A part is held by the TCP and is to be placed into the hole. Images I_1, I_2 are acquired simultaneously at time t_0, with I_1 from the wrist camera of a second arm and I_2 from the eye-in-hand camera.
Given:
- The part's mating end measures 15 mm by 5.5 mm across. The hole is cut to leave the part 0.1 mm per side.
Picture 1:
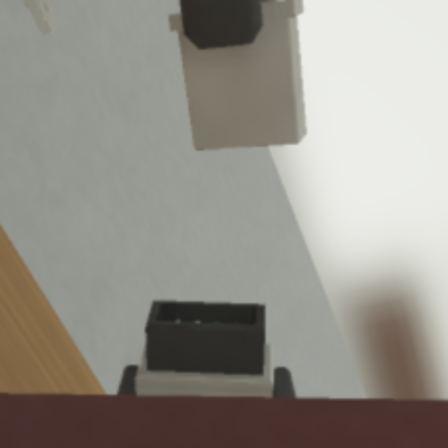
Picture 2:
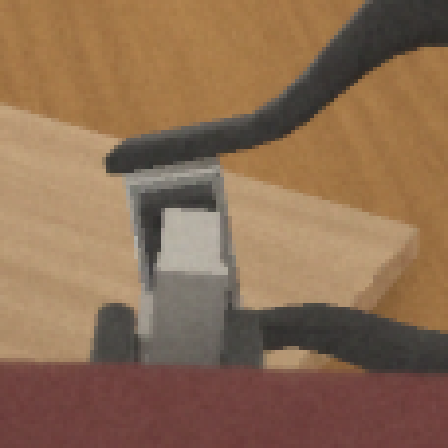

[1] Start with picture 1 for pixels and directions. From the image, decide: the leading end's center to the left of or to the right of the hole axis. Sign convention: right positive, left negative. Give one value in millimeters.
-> 5.9
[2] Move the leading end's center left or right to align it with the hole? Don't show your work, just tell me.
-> Left
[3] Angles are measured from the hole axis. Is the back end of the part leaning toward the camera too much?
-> No
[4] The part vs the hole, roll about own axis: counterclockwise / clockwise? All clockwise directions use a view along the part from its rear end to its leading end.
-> Clockwise
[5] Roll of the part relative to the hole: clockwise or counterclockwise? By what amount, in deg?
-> 13 deg clockwise
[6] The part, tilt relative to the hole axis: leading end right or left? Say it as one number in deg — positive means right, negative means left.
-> 8
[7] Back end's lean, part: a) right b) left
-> b
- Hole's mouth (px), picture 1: (207, 313)
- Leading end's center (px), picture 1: (250, 143)
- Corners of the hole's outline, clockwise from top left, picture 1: (160, 303), (256, 306), (256, 324), (155, 321)
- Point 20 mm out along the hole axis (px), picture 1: (207, 190)
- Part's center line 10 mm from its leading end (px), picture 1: (242, 68)
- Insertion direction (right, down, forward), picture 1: [-0.01, 0.88, 0.47]
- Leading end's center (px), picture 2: (186, 283)
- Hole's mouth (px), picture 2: (188, 277)
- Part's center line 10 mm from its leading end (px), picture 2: (185, 325)
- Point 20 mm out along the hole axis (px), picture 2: (195, 323)
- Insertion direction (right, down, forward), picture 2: [-0.06, -0.16, 0.99]
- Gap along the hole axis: 26.9 mm
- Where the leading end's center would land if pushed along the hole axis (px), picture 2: (178, 226)
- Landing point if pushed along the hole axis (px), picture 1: (245, 314)
